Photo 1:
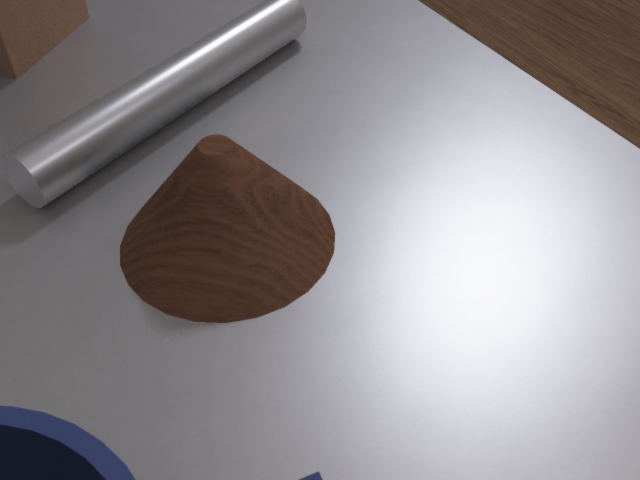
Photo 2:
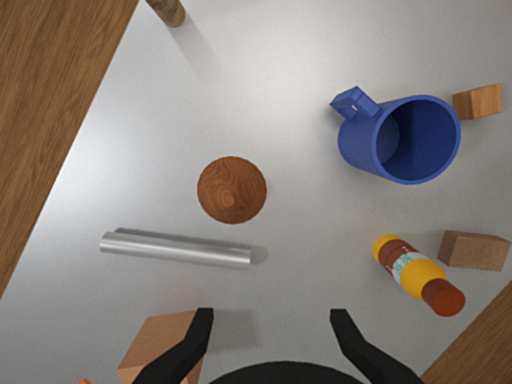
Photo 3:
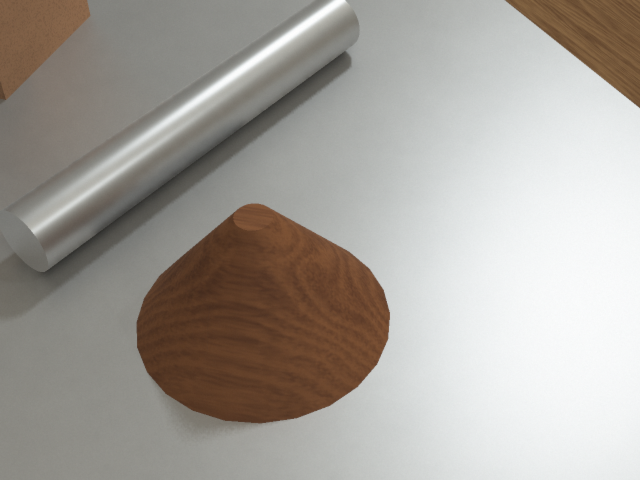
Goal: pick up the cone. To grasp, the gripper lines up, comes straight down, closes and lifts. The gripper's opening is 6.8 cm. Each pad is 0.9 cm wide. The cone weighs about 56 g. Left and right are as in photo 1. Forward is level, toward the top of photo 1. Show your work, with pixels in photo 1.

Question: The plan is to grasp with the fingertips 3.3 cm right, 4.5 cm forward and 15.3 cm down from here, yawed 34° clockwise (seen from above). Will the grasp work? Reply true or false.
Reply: Open fingertips: [108, 191] and [268, 141]
Their height above the table: 1.3 cm
Way in: clear.
The fingers overlap it by 0.2 cm from their tips.
They meet a corner or a slope.
That's too steep for friction to hold.
Answer: false
